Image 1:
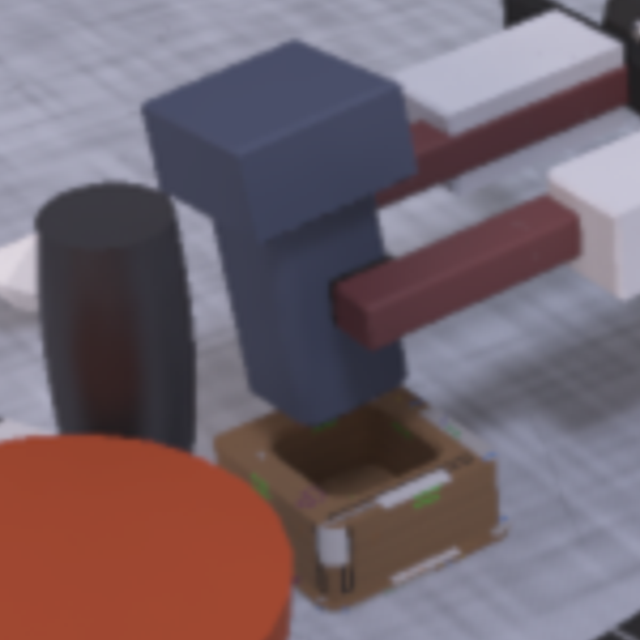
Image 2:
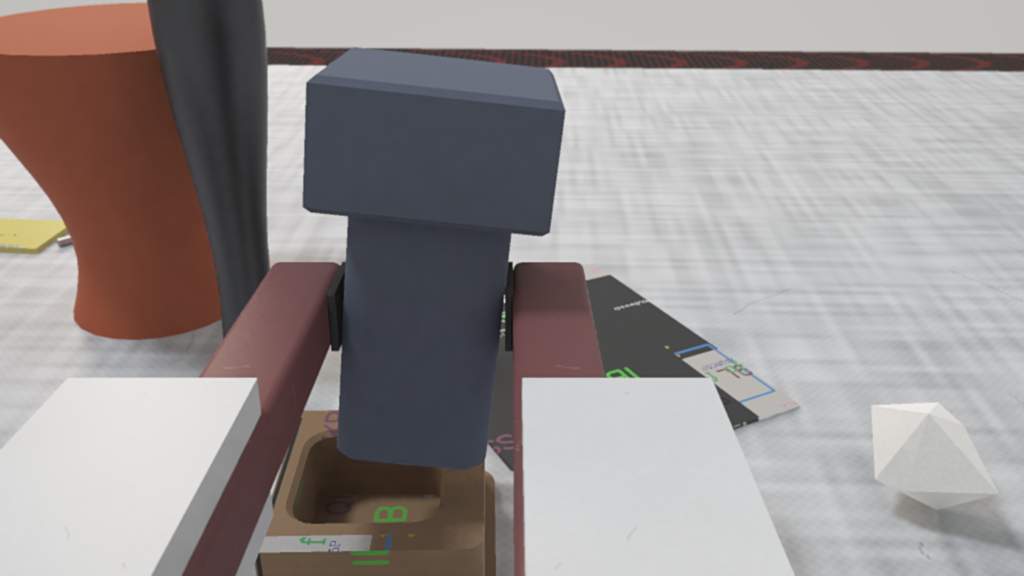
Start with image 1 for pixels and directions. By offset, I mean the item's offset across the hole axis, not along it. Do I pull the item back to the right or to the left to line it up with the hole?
right
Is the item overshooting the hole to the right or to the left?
left
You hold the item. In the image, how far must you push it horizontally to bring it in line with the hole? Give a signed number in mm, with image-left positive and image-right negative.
-4.3 mm
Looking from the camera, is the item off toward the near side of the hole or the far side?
Far side
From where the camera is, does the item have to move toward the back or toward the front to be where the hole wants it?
front
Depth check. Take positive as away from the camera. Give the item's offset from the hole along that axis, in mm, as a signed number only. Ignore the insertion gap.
+7.5
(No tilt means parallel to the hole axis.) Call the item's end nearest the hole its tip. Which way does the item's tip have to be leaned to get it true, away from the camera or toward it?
Away
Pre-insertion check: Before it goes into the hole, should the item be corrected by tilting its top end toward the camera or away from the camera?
Its top end should be tilted 3° toward the camera.
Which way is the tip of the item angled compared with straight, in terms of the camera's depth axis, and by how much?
Toward the camera, 3°
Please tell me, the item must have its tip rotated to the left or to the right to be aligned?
To the left.
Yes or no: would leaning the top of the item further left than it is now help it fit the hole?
no
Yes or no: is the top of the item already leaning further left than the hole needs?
yes
